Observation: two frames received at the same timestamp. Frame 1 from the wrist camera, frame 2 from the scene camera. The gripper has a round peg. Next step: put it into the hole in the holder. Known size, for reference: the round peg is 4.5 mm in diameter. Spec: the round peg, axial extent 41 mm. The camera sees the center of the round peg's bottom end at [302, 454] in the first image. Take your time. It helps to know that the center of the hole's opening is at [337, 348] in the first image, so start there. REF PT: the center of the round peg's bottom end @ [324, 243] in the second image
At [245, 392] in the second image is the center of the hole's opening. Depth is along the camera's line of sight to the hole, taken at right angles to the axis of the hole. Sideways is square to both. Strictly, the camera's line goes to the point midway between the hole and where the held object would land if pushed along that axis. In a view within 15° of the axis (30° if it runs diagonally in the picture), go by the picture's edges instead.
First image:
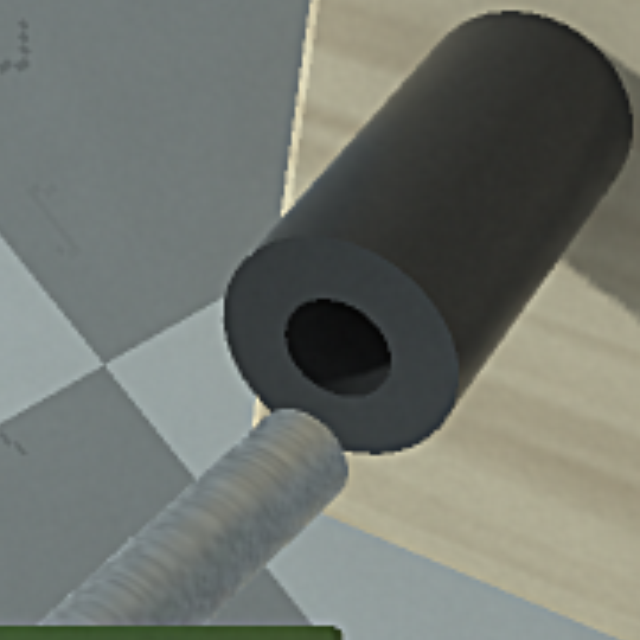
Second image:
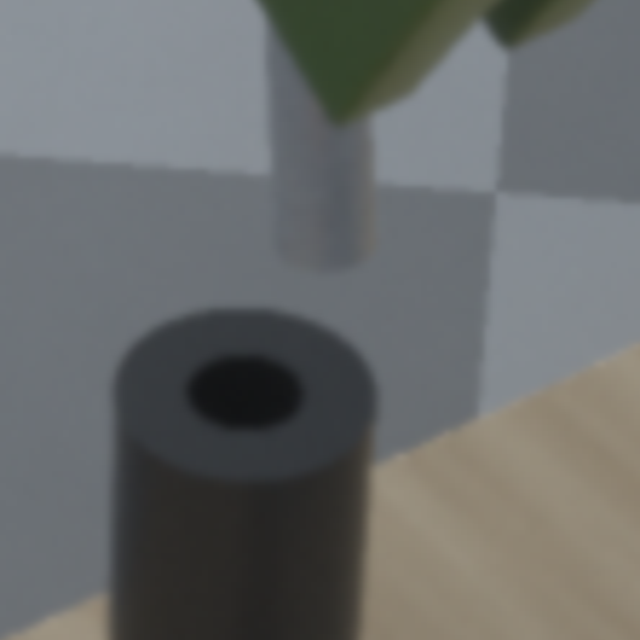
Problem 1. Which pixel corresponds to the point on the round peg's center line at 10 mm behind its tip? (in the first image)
[161, 587]
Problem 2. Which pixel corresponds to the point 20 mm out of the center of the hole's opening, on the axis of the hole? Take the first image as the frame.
[121, 620]
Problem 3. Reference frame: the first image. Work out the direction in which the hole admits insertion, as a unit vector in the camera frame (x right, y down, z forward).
[0.52, -0.61, 0.59]
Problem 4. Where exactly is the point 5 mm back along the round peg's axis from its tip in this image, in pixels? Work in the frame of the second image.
[321, 145]
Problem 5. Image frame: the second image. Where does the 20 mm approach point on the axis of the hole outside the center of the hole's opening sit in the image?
[262, 32]
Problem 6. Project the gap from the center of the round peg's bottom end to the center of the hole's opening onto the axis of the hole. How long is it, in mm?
9.4 mm
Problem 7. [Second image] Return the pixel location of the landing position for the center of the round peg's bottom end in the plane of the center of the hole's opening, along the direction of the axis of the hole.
[315, 407]
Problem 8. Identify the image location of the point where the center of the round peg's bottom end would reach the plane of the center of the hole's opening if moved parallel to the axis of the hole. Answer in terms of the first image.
[395, 334]
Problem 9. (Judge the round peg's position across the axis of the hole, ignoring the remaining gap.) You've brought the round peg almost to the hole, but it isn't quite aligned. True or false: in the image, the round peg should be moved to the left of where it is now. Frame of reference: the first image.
True
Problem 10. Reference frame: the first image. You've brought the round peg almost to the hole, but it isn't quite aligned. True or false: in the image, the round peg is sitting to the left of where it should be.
False
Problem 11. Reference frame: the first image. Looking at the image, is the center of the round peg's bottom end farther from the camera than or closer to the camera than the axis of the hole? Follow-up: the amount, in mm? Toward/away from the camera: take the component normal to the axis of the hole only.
Closer, 2.8 mm
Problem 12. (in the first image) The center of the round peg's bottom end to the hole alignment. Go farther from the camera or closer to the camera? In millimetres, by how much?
Farther, 2.8 mm
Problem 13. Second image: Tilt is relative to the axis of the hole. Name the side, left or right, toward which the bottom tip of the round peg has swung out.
right
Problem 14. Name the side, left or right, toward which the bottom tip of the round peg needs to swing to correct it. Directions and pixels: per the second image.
left
